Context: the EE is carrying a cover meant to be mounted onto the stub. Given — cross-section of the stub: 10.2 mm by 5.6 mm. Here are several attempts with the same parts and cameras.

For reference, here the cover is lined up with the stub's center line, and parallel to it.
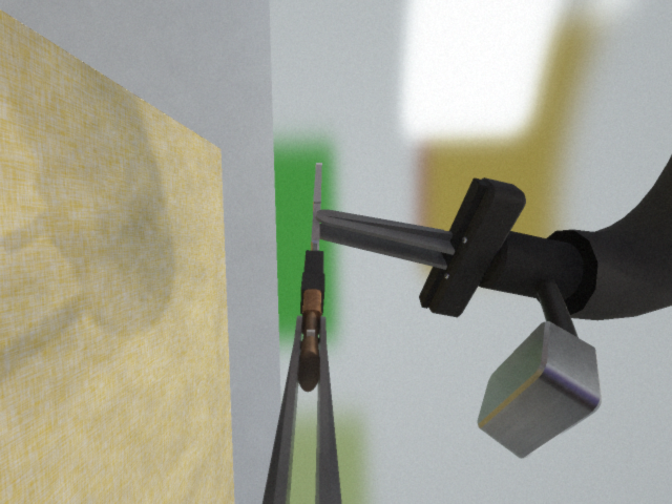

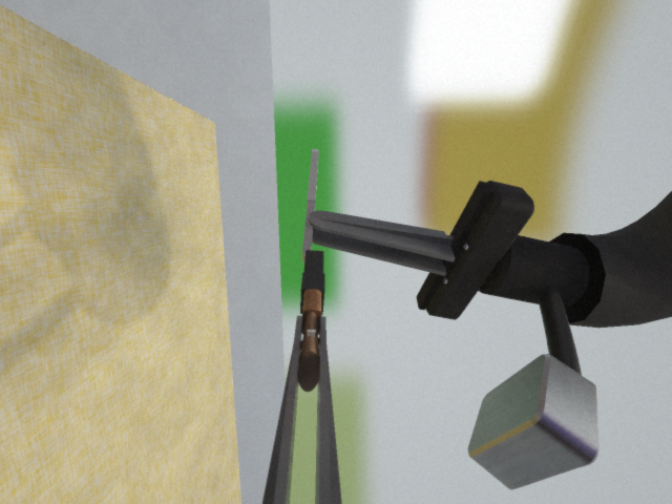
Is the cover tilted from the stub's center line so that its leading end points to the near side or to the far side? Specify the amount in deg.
Far side, 6°
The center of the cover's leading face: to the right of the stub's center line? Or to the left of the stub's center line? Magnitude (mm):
Right, 5.0 mm
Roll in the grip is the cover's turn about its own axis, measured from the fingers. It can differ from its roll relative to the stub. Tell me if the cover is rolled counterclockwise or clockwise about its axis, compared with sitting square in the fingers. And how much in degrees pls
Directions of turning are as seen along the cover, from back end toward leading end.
0°
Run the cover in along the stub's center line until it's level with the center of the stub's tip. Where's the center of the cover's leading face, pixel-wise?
(314, 258)

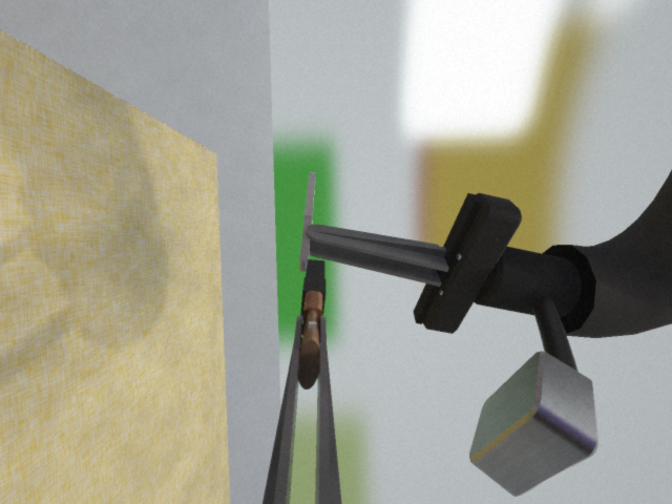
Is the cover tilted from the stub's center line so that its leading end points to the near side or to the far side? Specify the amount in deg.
Far side, 8°
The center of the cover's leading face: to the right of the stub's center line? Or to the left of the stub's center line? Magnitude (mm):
Right, 7.7 mm
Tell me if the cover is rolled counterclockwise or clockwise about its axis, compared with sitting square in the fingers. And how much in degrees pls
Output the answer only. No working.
Clockwise, 2°
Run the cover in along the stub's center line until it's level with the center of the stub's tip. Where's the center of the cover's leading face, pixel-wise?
(315, 267)

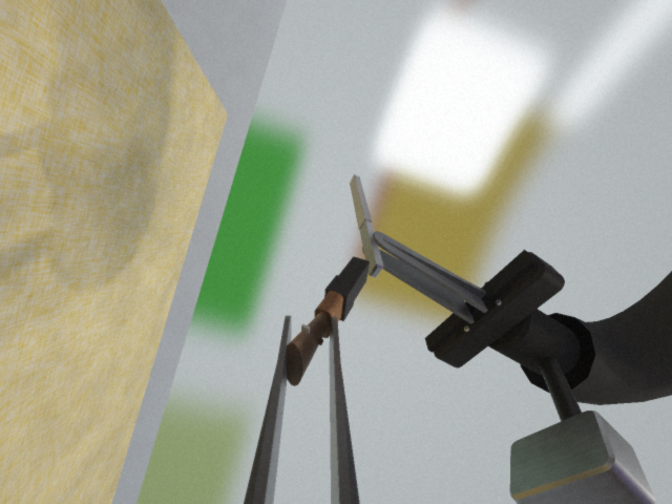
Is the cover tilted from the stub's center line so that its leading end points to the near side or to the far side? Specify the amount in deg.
Far side, 9°
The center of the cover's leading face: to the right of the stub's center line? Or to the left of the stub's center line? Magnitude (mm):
Left, 9.9 mm
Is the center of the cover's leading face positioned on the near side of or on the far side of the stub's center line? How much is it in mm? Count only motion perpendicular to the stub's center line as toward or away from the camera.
Near side, 7.1 mm
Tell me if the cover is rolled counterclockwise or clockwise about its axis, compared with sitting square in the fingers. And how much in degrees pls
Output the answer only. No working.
0°
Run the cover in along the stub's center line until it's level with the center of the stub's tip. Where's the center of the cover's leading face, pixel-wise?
(359, 266)

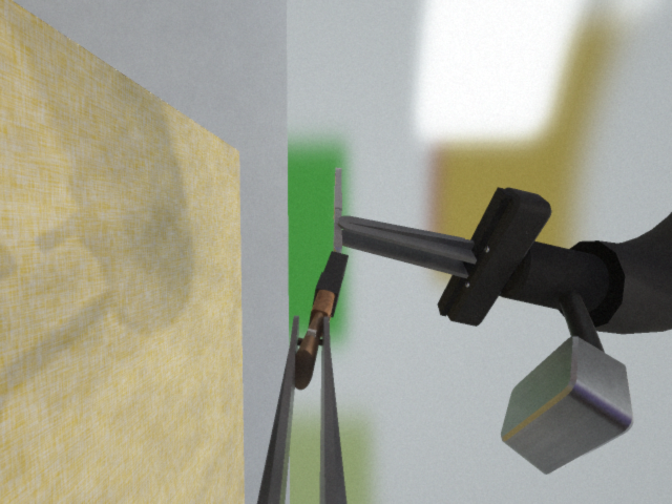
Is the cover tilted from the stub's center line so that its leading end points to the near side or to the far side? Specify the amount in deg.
Far side, 1°
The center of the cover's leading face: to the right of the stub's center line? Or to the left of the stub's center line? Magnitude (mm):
Right, 0.4 mm
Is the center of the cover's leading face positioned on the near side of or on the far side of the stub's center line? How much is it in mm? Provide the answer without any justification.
Near side, 3.8 mm
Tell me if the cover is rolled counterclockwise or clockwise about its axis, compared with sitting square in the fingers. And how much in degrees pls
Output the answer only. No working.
Clockwise, 5°
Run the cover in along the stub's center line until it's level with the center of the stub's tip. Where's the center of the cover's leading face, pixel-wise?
(338, 249)

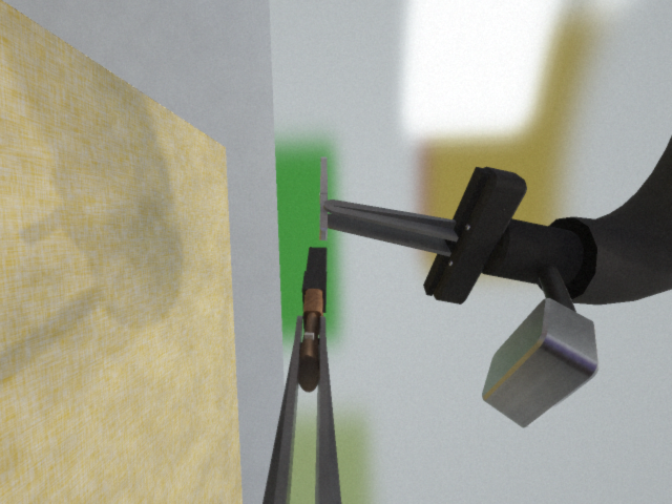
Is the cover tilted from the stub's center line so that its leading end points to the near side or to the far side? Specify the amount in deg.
Near side, 3°
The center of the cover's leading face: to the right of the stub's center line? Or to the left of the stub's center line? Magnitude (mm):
Left, 3.2 mm
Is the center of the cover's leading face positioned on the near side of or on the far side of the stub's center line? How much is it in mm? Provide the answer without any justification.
Far side, 0.6 mm
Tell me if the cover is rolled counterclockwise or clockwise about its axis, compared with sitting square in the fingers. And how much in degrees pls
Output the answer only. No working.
Counterclockwise, 3°
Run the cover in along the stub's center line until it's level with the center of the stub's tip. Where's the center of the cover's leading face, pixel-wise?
(318, 235)
